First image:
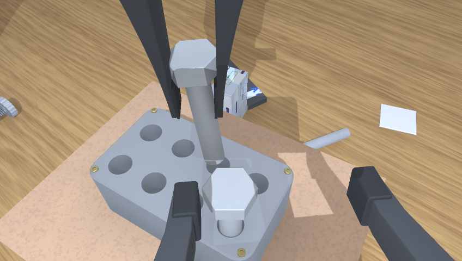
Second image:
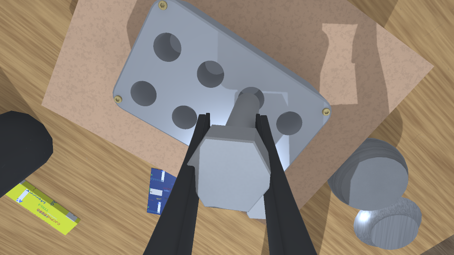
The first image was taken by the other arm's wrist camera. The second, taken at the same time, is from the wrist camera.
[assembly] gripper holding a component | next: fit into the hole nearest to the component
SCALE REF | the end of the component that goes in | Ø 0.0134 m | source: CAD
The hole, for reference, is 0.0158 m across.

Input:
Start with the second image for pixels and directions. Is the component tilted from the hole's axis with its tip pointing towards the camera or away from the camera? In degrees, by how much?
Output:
Away, 3 degrees

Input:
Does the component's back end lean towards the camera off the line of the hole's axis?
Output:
Yes

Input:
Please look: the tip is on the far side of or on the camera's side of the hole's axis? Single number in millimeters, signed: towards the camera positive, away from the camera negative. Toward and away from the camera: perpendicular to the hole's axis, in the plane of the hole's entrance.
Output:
0

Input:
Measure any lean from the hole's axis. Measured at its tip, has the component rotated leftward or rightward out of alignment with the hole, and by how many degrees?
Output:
Rightward, 5°
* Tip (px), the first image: x=214, y=156
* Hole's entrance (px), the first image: x=218, y=165
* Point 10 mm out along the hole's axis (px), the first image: x=217, y=156
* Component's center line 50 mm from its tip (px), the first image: x=200, y=97
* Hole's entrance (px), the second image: x=251, y=99
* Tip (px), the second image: x=247, y=104
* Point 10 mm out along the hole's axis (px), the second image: x=251, y=105
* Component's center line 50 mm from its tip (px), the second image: x=238, y=139
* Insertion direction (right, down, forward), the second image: [0.04, -0.39, 0.92]
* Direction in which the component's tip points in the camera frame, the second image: [0.14, -0.35, 0.93]
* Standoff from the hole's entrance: 9 mm
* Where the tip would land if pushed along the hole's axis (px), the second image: x=247, y=99
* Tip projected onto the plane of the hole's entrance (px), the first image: x=214, y=164
